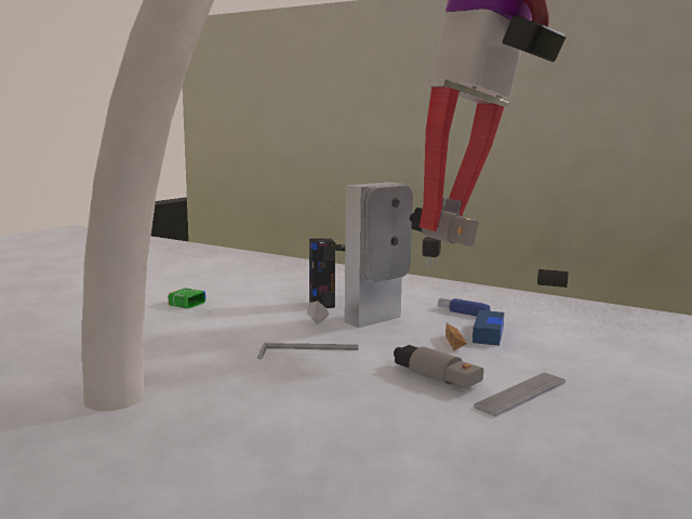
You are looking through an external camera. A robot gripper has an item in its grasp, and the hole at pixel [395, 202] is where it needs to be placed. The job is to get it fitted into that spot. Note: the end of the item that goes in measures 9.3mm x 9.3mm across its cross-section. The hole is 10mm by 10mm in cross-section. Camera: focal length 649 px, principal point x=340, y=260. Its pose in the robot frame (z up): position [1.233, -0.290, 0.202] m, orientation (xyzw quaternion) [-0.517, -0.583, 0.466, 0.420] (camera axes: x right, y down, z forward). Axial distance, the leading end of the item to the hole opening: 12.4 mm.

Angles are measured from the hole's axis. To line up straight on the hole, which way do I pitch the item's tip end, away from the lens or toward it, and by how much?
Toward the lens, 2.5°
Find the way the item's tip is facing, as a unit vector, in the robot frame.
[-0.74, -0.68, 0.05]
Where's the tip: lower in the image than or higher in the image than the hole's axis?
lower
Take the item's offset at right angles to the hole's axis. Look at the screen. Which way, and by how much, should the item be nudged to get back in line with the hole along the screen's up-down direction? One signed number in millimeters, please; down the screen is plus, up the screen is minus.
-12 mm
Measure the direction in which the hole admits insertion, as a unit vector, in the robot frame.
[-0.70, -0.72, 0.00]
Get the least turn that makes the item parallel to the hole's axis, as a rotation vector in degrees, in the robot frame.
[2, -2, 3]
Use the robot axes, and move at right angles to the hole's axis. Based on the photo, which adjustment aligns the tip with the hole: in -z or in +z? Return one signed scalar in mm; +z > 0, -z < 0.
14
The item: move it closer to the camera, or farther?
Closer
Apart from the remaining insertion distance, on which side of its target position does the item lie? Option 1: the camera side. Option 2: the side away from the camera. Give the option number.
2
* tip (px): x=413, y=217
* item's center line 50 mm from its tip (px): x=450, y=227
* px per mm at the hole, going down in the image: 1.0
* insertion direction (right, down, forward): [-0.63, -0.17, 0.76]
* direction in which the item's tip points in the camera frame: [-0.59, -0.23, 0.78]
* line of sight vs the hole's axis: 44.6 degrees
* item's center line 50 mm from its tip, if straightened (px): x=452, y=224
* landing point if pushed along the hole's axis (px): x=404, y=216
